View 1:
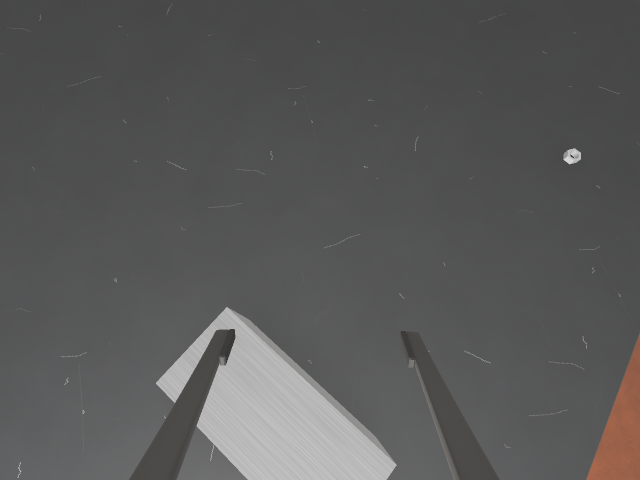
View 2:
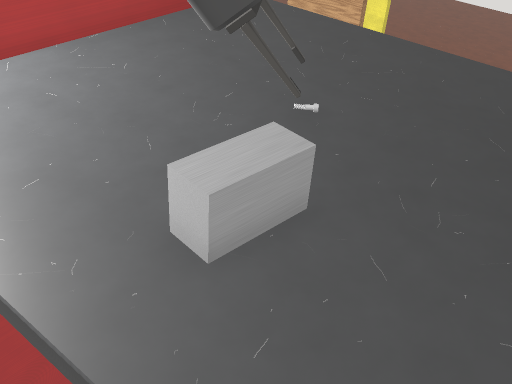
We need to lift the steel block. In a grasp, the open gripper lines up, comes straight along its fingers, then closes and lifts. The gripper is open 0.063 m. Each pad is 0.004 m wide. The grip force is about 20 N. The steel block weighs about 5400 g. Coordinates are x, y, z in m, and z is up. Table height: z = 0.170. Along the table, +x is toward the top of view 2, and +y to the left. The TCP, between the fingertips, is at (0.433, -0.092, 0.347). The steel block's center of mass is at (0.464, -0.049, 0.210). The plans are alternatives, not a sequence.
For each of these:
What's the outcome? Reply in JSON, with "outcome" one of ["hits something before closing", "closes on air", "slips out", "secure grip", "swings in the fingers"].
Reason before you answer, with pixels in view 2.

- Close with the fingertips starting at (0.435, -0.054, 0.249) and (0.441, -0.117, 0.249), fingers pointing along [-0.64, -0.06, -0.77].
Open fingertips: (249, 172) and (315, 172)
Their height above the table: 0.079 m
Way in: a finger hits the steel block at (248, 169).
Answer: {"outcome": "hits something before closing"}

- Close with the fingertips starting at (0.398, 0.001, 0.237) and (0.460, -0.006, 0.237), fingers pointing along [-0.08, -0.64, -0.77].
Open fingertips: (185, 204) and (199, 165)
Their height above the table: 0.067 m
Way in: a finger hits the steel block at (195, 157).
Answer: {"outcome": "hits something before closing"}
